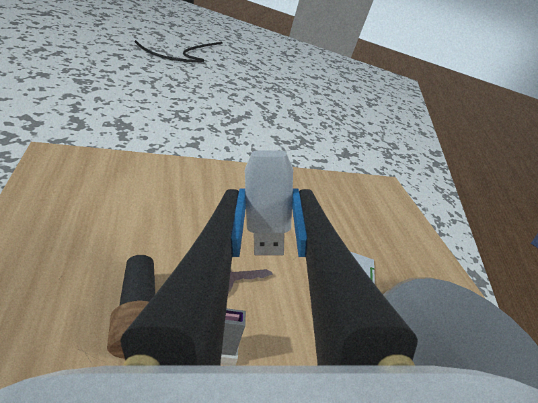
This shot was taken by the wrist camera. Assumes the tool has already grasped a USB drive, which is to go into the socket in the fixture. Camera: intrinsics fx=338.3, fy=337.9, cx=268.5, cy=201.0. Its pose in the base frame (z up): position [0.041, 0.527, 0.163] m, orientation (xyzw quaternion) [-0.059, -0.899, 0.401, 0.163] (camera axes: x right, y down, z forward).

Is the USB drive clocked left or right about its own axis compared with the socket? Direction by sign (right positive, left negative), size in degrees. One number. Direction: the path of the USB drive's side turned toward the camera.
-3
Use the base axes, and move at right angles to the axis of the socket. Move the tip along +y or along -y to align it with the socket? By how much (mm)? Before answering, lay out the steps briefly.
Move right ≈ -8.3 mm, along [-0.90, 0.44, 0.02]
Move farther from the camera ≈ -9.8 mm, along [-0.44, -0.89, -0.11]
y: -8.3 × 0.44 + -9.8 × -0.89 = 5.1 mm
Answer: 5.1 mm +y
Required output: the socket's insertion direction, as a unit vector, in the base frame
[0.03, 0.11, -0.99]
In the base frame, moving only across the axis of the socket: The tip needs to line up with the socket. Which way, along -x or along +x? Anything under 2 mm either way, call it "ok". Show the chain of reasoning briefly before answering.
Move right ≈ -8.3 mm, along [-0.90, 0.44, 0.02]
Move farther from the camera ≈ -9.8 mm, along [-0.44, -0.89, -0.11]
x: -8.3 × -0.9 + -9.8 × -0.44 = 11.8 mm
Answer: +x
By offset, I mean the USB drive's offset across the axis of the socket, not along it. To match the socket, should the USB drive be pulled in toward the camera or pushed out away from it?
Pulled in
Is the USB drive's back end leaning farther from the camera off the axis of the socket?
yes
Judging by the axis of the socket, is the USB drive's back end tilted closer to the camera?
no
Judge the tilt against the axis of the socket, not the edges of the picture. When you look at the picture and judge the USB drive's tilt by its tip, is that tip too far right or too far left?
The tip is too far right.
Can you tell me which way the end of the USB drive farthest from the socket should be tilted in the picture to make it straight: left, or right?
Right
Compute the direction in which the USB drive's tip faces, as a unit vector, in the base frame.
[-0.18, 0.27, -0.95]
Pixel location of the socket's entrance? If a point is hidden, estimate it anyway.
(228, 315)
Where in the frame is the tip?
(268, 252)
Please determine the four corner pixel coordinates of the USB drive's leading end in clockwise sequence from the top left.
(254, 249), (283, 249), (283, 255), (254, 255)
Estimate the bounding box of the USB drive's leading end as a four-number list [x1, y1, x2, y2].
[254, 249, 283, 255]
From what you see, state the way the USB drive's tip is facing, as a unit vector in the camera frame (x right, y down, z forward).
[0.00, 0.89, 0.47]
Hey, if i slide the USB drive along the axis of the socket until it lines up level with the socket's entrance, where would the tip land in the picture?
(251, 303)
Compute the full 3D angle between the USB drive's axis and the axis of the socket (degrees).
15
